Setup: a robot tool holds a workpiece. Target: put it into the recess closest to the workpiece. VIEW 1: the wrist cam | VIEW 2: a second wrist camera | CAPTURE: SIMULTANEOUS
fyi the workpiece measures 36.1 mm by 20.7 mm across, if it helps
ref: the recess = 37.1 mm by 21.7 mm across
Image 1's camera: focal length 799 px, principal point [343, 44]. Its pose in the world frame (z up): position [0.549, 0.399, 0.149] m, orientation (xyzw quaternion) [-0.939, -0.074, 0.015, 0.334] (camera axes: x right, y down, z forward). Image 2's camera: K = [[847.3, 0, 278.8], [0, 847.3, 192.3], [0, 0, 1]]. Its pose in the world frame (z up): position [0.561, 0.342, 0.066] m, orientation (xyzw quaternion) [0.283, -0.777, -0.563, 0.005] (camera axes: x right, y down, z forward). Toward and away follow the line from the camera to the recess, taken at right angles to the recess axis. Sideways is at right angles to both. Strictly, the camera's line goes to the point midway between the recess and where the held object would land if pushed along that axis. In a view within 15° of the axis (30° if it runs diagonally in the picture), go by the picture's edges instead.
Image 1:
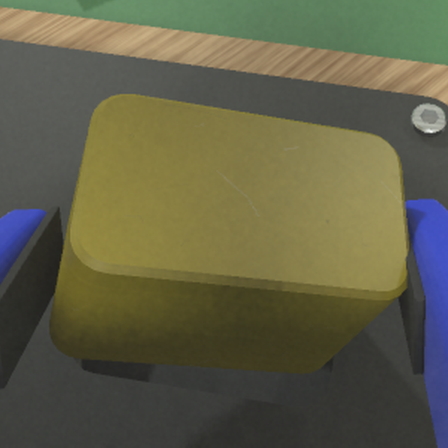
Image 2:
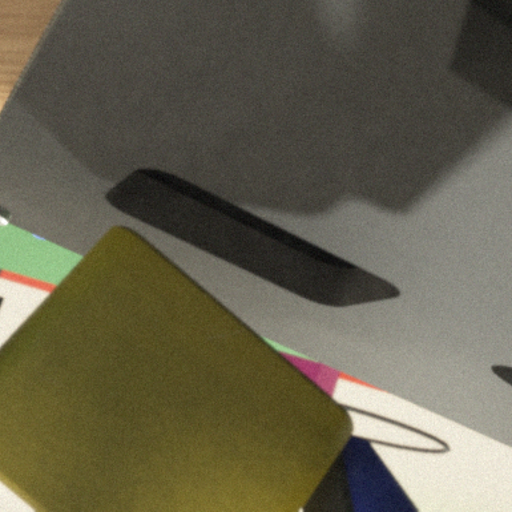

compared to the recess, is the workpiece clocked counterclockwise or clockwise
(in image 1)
counterclockwise

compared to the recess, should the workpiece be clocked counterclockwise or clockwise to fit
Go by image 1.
clockwise

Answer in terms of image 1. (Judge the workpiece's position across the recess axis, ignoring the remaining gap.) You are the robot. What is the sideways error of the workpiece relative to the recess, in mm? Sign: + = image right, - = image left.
-1 mm

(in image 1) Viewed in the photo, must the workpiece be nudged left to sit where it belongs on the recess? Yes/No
No

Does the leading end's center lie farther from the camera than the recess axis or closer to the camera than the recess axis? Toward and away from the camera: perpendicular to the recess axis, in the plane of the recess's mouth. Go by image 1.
Closer

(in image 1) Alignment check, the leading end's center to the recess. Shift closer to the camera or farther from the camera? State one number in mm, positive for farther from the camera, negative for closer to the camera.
1

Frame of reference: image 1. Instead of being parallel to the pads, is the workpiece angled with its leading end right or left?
Left

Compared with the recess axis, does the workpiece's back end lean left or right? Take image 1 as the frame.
Right

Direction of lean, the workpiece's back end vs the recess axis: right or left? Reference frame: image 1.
Right

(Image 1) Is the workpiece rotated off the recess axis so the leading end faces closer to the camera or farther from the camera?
Farther

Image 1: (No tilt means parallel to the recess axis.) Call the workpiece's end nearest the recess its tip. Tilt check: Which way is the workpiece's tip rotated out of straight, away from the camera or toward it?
The tip is rotated 7° away from the camera.

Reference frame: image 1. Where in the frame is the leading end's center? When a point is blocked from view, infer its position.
[199, 287]

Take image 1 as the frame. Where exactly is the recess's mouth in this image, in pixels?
[211, 312]

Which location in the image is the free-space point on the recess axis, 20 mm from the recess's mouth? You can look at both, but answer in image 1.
[194, 253]

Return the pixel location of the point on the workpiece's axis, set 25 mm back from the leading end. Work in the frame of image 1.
[248, 203]

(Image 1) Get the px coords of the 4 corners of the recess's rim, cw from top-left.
[113, 225], [348, 261], [325, 411], [61, 367]

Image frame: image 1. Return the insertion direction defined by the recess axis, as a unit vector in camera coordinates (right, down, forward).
[-0.02, 0.63, 0.78]

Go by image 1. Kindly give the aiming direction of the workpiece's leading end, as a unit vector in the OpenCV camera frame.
[-0.35, 0.59, 0.73]

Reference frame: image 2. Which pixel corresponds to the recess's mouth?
[250, 245]

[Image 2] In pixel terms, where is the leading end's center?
[223, 333]

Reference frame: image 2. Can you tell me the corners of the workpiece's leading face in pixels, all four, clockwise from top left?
[122, 219], [361, 421], [306, 428], [105, 258]

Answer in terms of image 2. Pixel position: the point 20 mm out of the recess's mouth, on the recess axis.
[196, 397]

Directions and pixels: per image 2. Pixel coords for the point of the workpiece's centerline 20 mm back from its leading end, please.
[113, 471]

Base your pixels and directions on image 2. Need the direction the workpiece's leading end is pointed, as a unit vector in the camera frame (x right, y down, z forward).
[0.58, -0.70, 0.41]

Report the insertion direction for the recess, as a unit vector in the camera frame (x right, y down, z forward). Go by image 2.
[0.31, -0.88, 0.37]

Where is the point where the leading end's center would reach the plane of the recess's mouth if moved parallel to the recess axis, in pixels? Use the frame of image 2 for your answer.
[254, 244]

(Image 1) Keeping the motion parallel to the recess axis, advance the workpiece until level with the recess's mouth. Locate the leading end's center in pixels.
[209, 320]
